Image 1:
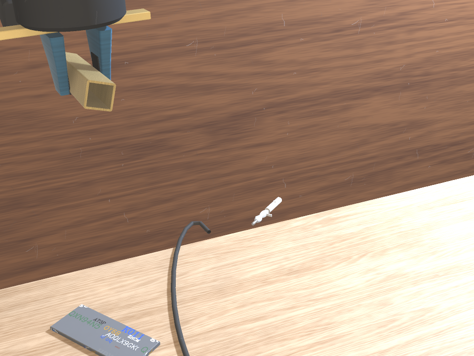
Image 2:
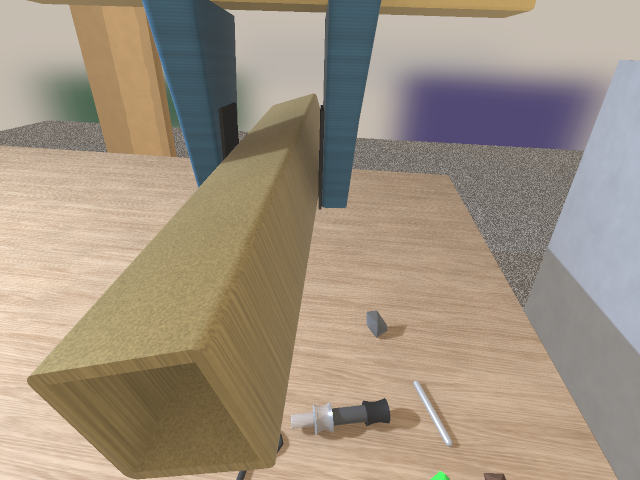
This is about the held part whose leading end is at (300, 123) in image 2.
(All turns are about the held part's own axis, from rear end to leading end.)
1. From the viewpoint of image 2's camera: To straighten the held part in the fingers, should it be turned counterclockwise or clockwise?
Clockwise
